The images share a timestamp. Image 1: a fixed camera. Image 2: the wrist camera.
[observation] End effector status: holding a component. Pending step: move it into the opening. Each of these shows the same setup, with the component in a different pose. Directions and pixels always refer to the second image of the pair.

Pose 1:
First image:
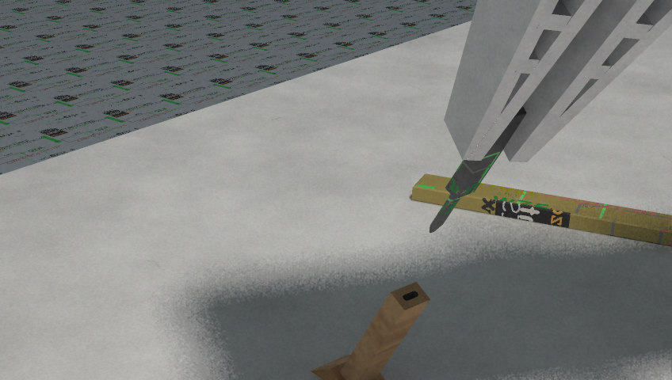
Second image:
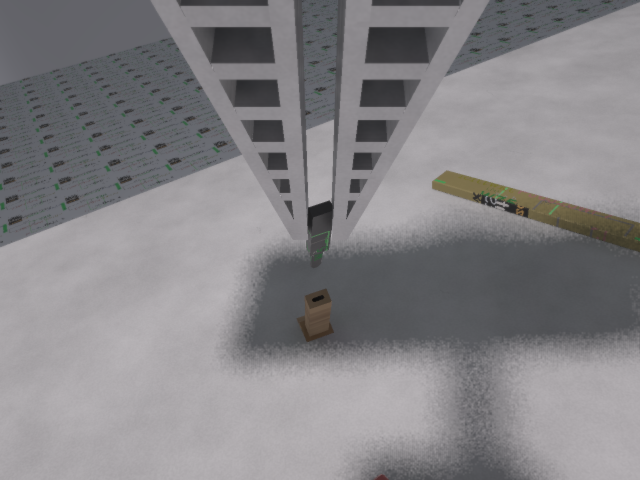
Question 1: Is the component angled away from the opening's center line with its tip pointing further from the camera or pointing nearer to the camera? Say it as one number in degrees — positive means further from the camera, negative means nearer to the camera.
-1

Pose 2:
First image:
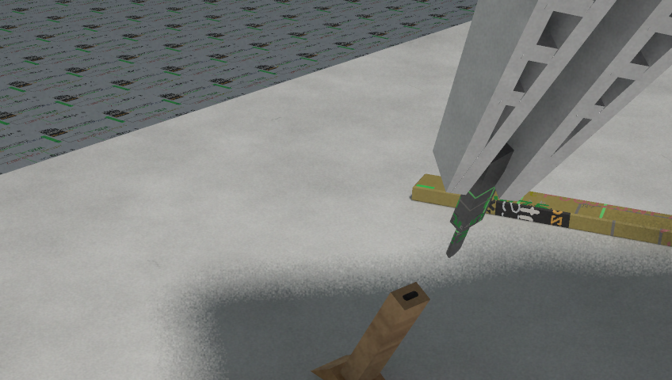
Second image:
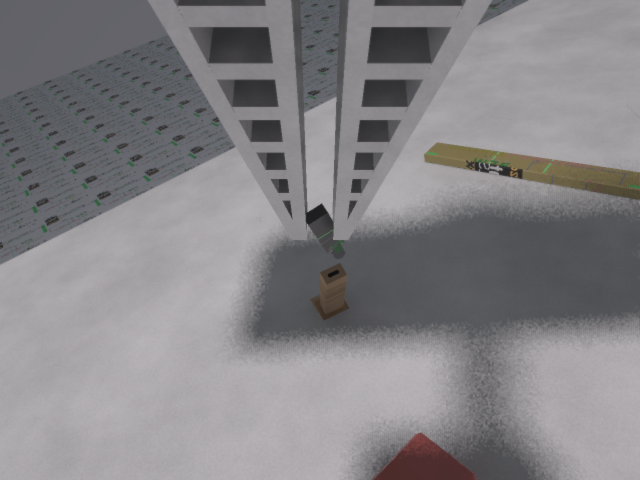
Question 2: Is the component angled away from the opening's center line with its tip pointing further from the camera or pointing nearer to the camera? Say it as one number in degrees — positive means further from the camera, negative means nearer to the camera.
+8

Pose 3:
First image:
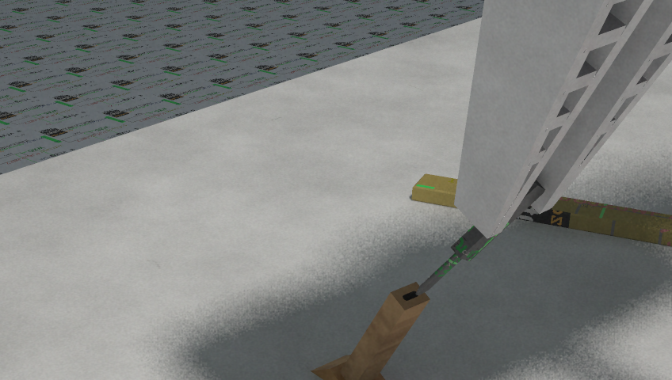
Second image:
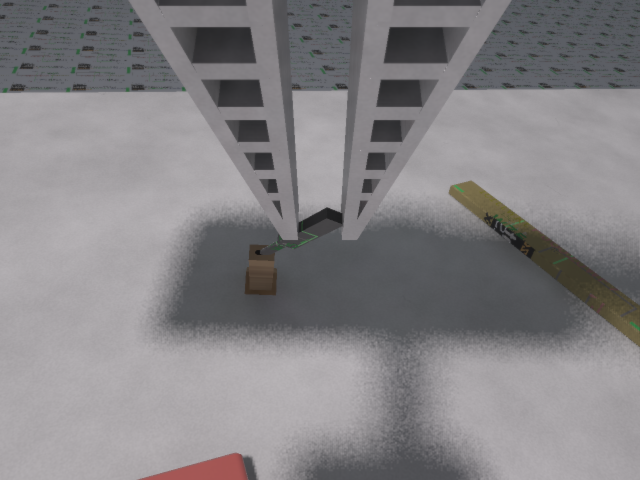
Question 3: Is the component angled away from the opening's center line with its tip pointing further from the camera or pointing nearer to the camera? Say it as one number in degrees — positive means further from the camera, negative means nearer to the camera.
+1

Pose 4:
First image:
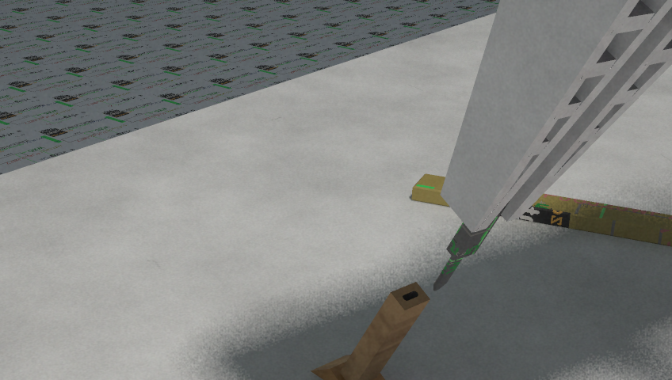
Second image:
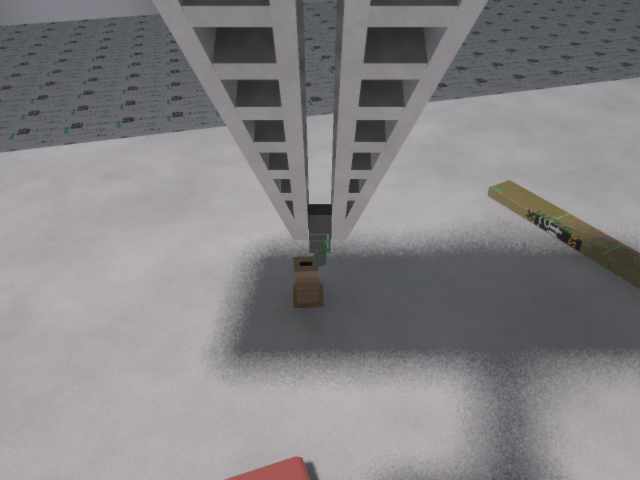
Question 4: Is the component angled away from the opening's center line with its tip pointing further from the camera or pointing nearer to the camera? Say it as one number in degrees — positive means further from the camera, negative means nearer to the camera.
-1
